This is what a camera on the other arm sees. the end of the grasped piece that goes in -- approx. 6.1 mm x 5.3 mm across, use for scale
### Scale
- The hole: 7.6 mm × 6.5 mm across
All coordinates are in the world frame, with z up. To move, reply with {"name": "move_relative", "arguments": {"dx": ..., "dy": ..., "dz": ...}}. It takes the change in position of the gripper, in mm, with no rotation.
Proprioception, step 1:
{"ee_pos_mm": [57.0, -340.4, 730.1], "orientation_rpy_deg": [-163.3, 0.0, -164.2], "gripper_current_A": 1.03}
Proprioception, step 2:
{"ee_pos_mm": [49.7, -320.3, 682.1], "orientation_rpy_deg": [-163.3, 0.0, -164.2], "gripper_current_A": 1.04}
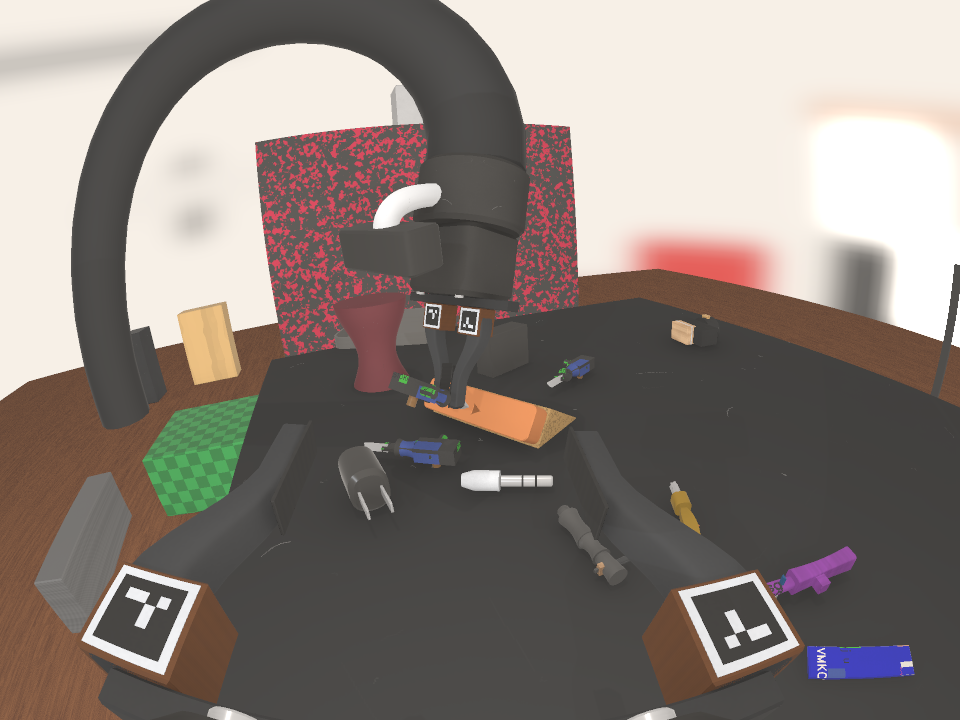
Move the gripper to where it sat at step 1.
{"name": "move_relative", "arguments": {"dx": 7.3, "dy": -20.1, "dz": 48.0}}

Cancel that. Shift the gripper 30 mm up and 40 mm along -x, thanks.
{"name": "move_relative", "arguments": {"dx": -40.0, "dy": 0.0, "dz": 30.0}}
